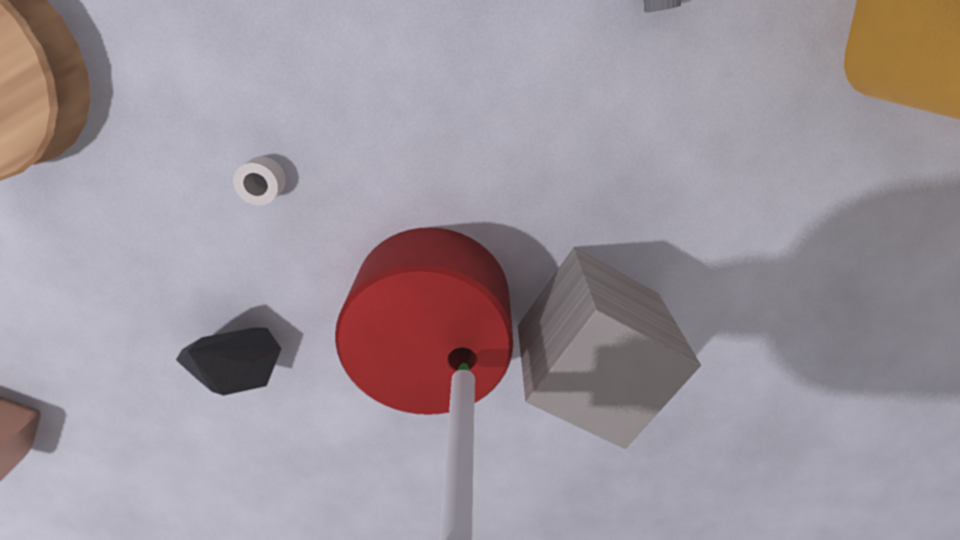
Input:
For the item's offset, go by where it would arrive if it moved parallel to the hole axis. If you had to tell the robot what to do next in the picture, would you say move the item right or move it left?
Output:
I'd say move it left.
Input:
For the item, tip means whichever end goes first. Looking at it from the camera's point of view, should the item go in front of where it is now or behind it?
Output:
behind
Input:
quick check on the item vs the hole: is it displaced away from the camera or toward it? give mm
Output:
toward the camera, 0.8 mm
